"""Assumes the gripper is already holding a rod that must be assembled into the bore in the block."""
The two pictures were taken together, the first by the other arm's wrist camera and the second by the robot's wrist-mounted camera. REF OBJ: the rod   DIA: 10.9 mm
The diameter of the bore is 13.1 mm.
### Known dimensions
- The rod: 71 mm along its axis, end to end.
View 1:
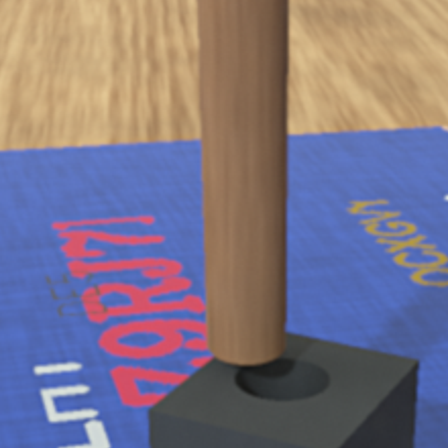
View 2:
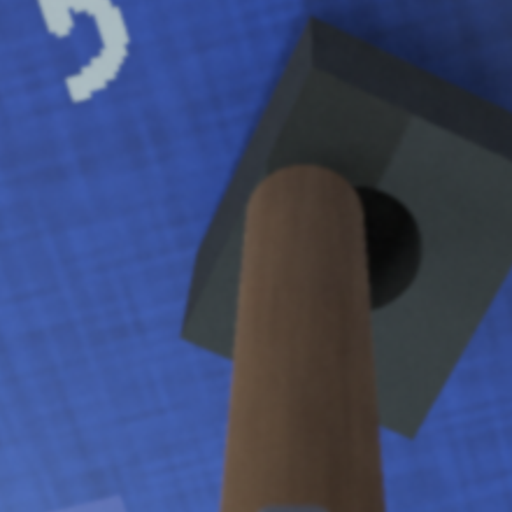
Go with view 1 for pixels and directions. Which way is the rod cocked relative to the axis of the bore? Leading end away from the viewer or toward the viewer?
away
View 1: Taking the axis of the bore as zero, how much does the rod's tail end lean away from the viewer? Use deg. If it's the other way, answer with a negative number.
-6
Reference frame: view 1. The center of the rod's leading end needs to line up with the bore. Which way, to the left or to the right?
right
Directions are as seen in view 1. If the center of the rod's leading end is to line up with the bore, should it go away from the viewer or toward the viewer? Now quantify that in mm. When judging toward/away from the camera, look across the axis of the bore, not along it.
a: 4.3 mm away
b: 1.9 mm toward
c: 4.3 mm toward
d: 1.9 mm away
c
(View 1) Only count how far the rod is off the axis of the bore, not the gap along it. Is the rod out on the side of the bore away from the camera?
Yes
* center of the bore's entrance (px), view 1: (282, 379)
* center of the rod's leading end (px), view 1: (246, 343)
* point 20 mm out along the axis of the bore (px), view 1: (284, 239)
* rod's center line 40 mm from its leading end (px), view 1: (243, 58)
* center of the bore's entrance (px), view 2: (355, 250)
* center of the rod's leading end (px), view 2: (304, 218)
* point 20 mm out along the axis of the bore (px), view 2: (363, 330)
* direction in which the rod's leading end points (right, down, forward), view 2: [0.01, -0.47, 0.88]
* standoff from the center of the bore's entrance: 3.2 mm
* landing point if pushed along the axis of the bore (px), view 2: (304, 208)
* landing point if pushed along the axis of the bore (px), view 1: (246, 365)
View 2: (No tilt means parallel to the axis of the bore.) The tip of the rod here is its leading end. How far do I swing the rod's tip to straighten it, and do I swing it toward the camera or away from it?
6°, away from the camera
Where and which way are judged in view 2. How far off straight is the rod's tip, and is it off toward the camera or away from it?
6°, toward the camera
